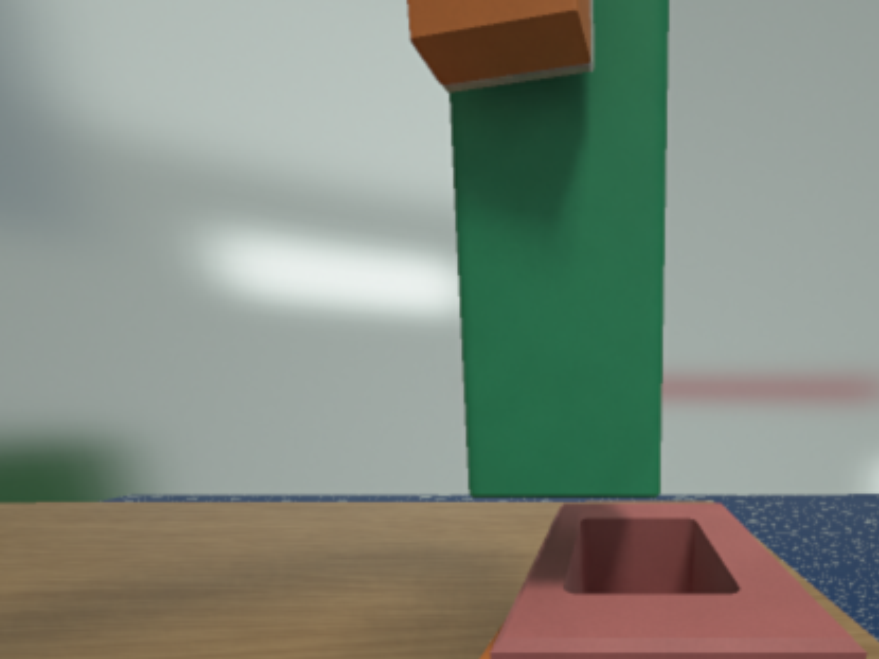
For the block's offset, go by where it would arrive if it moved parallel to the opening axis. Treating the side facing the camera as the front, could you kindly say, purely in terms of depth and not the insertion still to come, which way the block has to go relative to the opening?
Toward the back
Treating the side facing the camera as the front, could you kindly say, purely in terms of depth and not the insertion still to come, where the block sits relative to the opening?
In front of it
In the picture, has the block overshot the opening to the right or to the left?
It has overshot to the left.
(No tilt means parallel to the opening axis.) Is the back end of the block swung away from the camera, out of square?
Yes
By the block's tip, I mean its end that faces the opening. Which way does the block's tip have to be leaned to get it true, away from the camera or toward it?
Away
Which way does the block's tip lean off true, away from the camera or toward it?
Toward
